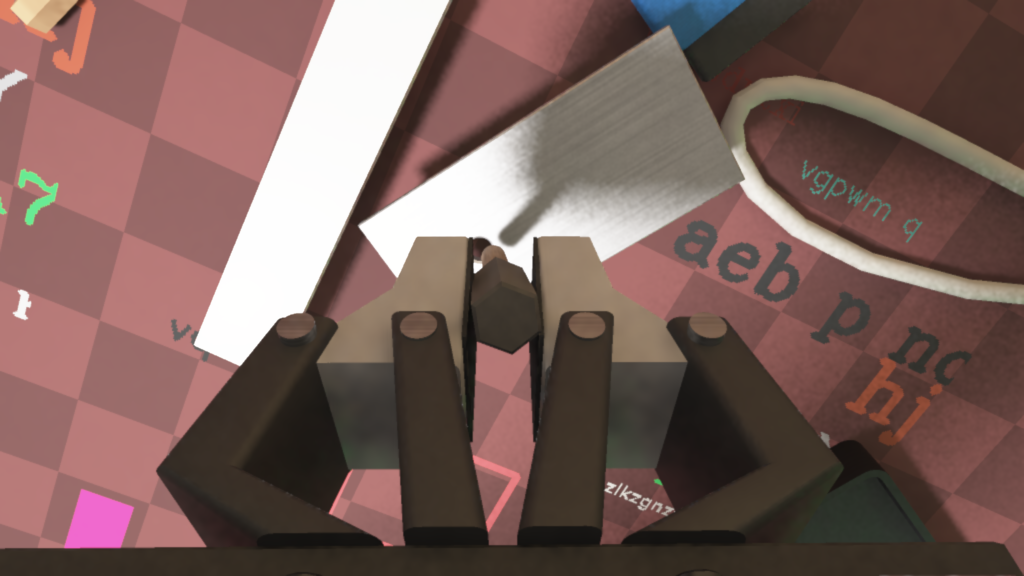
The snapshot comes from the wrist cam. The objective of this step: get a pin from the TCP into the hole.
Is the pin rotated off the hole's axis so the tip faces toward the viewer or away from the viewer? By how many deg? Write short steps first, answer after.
If it were straight, the pin would be seen about 18° from end-on
It's seen about 7° from end-on
Its rear end leans 18 - 7 = 11° toward the viewer, so its tip points away from the viewer
So: away, 11°
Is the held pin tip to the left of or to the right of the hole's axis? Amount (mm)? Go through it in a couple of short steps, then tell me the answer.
Tip at [493, 256], hole at [480, 250]
Gap along the axis ≈ 5.9 mm
Pushed straight in, it lands at [494, 249]
Its miss has a component of 14.1 px to the right
Scale that way ≈ 4.13 px/mm
Offset = 14.1 / 4.13 = 3.4 mm
So: right, 3.4 mm
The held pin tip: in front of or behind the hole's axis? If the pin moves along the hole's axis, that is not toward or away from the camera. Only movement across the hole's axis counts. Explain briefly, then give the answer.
Tip at [493, 256], hole at [480, 250]
Gap along the axis ≈ 5.9 mm
Pushed straight in, it lands at [494, 249]
Its miss has a component of 2.4 px toward the viewer
Scale that way ≈ 3.93 px/mm
Offset = 2.4 / 3.93 = 0.6 mm
So: in front
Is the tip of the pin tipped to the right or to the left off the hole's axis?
left
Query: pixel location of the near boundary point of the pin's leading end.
[494, 247]
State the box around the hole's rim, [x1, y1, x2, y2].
[467, 238, 492, 261]
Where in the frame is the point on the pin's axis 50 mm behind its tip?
[502, 296]
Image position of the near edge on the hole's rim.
[481, 238]
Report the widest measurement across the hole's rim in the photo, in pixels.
25 px
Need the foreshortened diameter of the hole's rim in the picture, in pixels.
24 px
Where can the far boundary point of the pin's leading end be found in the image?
[492, 266]
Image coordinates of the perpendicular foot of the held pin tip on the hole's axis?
[479, 257]
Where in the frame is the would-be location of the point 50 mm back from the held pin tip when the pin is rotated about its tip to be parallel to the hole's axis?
[486, 357]
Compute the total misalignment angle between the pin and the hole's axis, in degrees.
12°
